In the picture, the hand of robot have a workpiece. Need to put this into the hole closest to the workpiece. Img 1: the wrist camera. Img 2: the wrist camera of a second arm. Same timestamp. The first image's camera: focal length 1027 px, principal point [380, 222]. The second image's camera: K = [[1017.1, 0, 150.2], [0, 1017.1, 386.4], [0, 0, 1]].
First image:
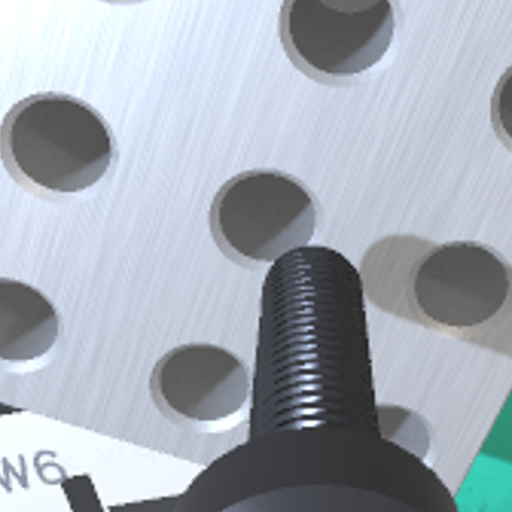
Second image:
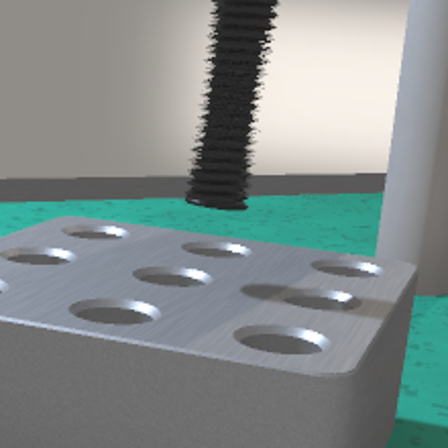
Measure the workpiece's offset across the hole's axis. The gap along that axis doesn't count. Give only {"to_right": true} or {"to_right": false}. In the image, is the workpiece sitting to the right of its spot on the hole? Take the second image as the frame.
{"to_right": true}
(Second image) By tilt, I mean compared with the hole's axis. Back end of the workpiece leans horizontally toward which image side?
Right
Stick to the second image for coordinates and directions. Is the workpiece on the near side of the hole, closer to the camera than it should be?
Yes
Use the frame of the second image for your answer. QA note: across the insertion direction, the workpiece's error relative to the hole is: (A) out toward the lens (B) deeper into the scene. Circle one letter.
A
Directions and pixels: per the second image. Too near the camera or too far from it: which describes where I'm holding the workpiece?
Too near the camera.
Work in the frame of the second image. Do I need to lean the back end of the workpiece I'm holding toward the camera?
Yes.
